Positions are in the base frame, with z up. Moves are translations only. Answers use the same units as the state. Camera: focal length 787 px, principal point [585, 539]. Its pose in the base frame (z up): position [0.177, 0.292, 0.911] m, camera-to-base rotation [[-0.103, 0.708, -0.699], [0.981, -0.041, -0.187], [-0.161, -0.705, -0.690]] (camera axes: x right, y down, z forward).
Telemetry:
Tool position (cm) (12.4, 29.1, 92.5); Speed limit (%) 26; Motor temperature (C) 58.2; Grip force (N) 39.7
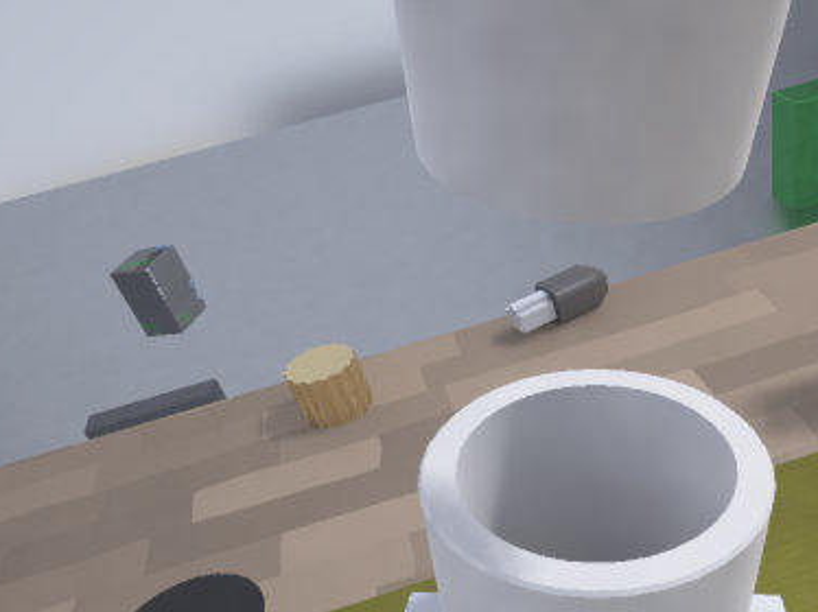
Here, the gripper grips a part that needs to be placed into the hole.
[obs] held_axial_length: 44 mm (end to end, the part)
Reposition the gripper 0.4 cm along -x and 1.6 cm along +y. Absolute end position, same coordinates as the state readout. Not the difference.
(12.0, 30.7, 92.5)
